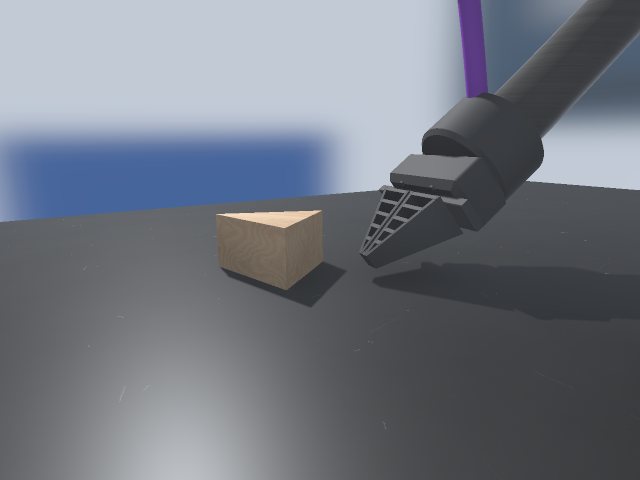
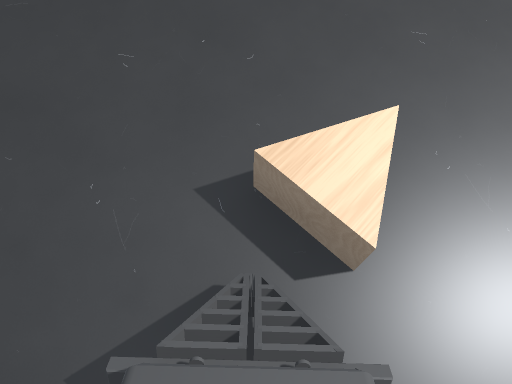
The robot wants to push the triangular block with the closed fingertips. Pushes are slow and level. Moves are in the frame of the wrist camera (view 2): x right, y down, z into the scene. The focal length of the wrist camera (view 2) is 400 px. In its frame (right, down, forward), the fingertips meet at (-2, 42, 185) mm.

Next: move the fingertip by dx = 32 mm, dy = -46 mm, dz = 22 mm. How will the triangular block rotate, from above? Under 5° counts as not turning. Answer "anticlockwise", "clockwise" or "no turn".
clockwise

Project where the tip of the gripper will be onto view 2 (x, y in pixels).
(314, 183)

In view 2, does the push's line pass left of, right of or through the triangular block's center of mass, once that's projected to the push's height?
Left of it

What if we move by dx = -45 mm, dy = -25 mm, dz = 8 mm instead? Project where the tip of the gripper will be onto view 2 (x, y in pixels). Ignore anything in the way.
(158, 228)
